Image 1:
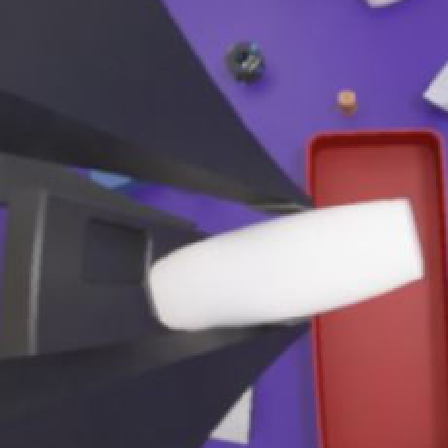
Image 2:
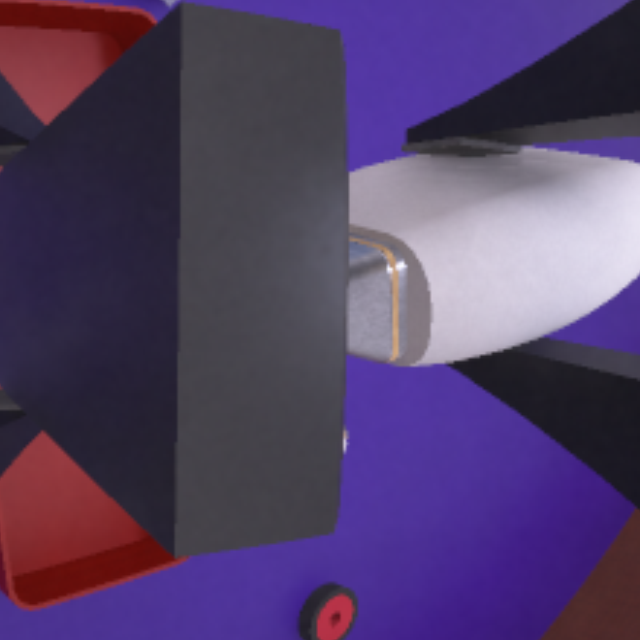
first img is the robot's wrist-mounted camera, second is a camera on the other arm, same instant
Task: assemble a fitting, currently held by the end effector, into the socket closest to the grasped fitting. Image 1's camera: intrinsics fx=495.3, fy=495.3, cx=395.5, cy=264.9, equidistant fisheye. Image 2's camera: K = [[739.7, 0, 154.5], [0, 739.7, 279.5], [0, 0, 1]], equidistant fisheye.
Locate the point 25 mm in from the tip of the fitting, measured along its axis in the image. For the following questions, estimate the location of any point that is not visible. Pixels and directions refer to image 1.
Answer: (242, 273)
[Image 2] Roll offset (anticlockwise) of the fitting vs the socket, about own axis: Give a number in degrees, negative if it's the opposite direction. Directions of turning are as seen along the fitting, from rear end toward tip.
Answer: 13.3
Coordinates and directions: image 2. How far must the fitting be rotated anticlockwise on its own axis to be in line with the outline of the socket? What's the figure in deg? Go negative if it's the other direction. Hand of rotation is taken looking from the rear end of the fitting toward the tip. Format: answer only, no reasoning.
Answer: -13.3
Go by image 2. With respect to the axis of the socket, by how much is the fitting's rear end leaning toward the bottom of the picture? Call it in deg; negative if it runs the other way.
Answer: -14.7
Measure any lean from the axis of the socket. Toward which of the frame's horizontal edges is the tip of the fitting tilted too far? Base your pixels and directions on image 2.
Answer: Toward the bottom edge
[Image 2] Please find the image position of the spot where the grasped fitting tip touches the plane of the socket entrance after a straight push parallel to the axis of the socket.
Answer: (186, 293)
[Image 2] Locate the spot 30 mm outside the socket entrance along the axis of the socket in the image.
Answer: (393, 226)
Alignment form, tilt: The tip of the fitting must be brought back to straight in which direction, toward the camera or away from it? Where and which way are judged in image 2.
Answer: The tip must be brought back 3.9° away from the camera.
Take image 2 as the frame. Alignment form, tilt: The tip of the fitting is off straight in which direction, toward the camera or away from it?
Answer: The tip is off straight by 3.9° toward the camera.
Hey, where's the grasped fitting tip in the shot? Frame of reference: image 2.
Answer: (296, 294)
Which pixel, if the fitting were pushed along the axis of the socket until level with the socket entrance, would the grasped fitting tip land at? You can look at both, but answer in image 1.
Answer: (125, 287)
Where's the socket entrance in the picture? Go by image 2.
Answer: (201, 215)
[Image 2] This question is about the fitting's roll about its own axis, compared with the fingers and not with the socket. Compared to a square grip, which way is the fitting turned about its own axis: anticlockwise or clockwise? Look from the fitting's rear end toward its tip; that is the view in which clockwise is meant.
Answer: anticlockwise
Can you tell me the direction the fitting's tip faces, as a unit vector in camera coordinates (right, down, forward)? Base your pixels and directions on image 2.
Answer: [-0.89, 0.25, -0.38]
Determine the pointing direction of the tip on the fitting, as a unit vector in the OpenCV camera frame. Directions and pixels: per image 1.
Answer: [-0.97, 0.21, 0.09]
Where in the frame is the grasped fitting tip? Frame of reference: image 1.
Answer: (167, 291)
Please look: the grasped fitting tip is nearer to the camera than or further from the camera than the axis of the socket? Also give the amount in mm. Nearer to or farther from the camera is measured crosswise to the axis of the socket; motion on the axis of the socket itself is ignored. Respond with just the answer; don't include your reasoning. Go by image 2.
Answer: 4.1 mm further
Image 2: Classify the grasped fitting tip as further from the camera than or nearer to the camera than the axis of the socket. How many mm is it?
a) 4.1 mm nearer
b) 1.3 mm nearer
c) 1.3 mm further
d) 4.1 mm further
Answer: d
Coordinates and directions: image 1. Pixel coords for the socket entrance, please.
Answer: (118, 254)
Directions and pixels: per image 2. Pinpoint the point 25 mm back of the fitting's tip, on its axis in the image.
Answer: (422, 253)
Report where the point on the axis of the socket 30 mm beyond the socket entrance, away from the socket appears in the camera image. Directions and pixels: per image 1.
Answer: (200, 257)
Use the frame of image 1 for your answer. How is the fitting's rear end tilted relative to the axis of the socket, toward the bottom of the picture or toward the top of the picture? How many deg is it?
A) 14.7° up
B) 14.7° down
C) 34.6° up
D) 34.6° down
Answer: A
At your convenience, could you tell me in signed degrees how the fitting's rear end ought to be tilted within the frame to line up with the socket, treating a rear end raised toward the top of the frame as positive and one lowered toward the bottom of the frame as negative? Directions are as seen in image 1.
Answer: -14.7°
